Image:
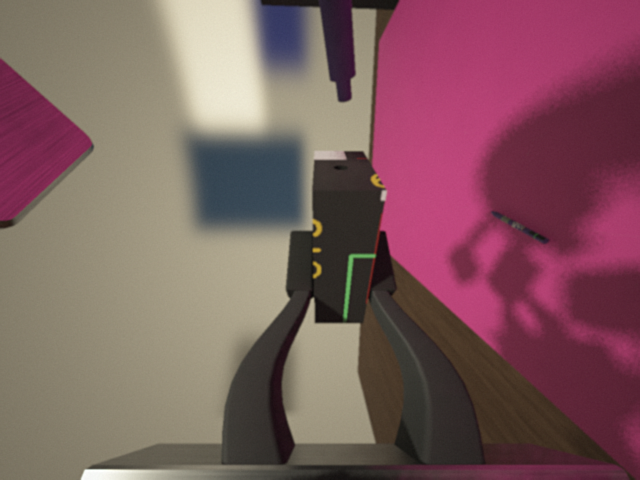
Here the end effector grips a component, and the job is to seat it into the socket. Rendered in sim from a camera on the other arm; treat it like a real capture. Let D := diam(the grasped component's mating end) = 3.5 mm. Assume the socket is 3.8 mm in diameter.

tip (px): [344, 99]
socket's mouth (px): [340, 167]
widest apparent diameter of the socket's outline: 15 px
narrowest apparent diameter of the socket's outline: 5 px
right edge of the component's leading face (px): [352, 98]
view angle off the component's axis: 69.5°
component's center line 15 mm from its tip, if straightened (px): [349, 13]

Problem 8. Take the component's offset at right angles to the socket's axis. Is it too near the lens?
No

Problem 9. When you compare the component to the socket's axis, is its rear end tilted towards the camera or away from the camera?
towards

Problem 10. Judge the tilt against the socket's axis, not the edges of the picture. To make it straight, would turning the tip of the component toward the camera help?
Yes
